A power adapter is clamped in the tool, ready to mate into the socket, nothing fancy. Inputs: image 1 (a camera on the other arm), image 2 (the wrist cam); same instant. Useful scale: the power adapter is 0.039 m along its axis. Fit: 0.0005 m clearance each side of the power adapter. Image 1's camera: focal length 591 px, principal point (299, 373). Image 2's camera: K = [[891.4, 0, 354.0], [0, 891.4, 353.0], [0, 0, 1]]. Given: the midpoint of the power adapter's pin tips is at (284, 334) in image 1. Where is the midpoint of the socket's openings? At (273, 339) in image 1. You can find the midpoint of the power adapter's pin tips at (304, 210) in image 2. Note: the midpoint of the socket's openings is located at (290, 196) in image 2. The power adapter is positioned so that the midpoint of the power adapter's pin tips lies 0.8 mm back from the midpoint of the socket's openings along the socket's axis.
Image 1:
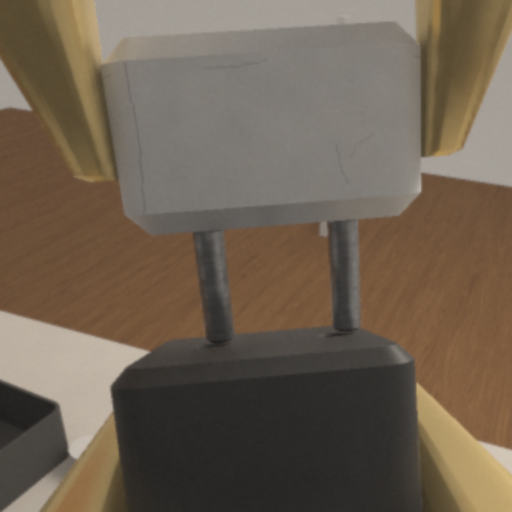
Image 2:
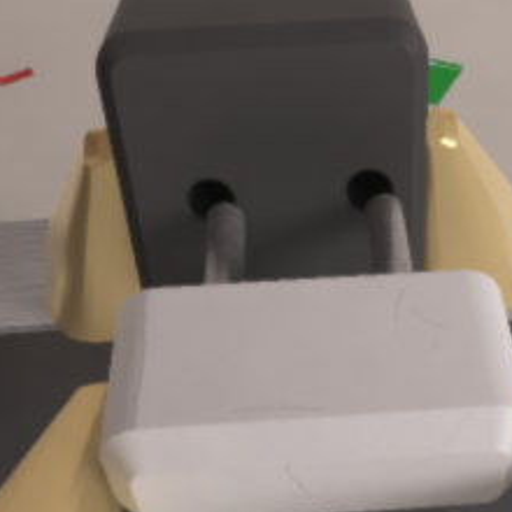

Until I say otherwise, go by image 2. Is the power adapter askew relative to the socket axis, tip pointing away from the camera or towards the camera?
towards

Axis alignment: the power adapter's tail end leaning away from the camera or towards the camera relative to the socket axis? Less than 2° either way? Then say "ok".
away

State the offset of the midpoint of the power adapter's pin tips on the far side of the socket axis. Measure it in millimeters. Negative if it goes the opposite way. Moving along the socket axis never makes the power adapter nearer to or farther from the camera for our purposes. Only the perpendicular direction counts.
1.5

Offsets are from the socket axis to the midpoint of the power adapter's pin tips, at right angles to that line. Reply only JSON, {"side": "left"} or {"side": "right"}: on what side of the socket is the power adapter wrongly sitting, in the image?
{"side": "right"}

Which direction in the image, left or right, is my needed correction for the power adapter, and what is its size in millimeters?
Left, 1.7 mm
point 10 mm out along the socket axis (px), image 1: (267, 273)
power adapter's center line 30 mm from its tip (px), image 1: (266, 117)
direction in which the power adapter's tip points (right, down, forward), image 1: [0.07, 0.94, 0.34]
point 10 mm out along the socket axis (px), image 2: (291, 239)
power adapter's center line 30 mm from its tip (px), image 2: (317, 408)
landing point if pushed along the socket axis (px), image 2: (304, 207)
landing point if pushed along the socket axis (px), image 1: (284, 339)
